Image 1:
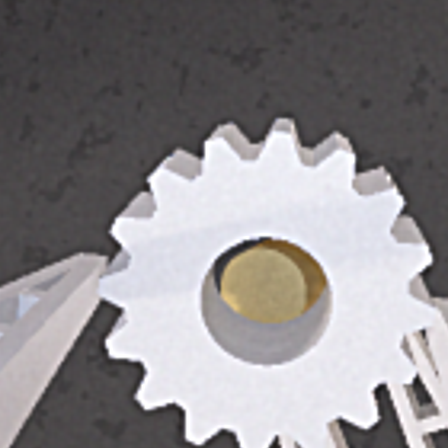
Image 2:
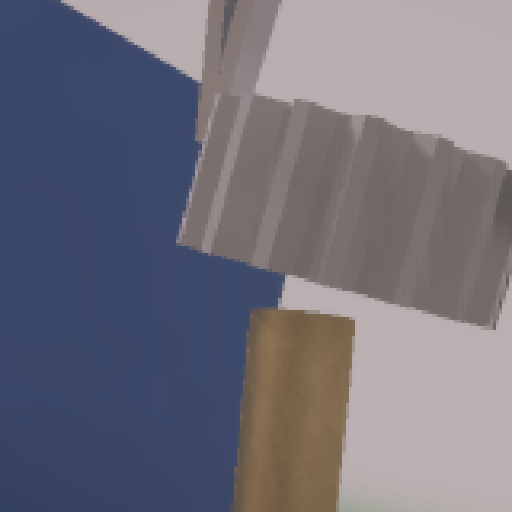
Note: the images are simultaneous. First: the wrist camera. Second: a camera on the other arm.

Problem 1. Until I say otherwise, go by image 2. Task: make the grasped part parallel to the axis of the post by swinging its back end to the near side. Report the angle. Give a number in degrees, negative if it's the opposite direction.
-8
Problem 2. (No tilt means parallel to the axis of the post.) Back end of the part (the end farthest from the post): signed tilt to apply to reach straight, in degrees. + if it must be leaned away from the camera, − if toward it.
8°
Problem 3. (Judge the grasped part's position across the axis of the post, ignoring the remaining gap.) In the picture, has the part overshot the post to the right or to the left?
It has overshot to the right.
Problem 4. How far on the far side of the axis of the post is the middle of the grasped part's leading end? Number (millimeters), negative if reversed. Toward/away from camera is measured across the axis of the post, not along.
3.6
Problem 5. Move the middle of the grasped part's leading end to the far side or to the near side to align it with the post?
near side
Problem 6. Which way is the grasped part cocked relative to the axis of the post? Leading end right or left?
left
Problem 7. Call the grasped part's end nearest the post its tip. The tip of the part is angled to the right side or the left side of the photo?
It is angled to the left side.
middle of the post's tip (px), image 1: x=262, y=292
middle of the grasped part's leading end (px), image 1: x=270, y=267
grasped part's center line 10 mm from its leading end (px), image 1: x=268, y=283
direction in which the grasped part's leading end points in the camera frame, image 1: [-0.05, -0.22, 0.97]
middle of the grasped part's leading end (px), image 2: x=336, y=283
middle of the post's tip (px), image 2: x=303, y=315
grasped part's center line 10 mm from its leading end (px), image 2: x=356, y=210
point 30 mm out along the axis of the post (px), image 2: x=324, y=92
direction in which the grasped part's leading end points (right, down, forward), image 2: [-0.26, 0.93, 0.25]
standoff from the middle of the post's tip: 5.0 mm
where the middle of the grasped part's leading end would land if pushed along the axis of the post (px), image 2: x=332, y=320
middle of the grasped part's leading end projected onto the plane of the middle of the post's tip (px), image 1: x=278, y=262
